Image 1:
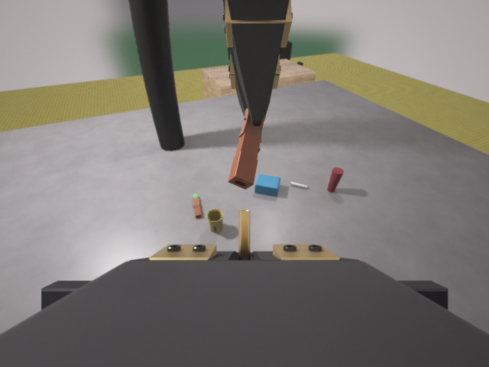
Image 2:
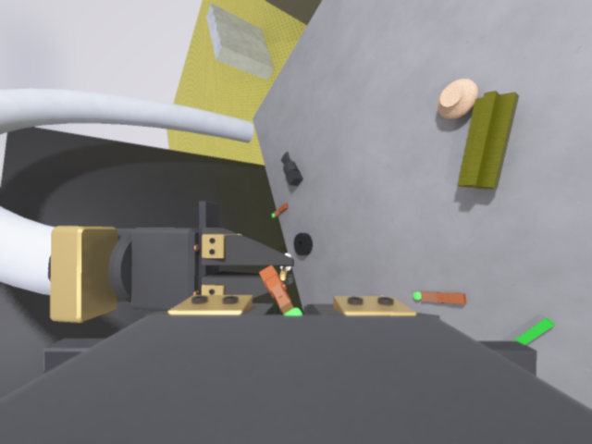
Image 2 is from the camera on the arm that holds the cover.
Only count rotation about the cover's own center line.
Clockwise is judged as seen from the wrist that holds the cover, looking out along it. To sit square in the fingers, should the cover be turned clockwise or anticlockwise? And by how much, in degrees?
Clockwise, 27°
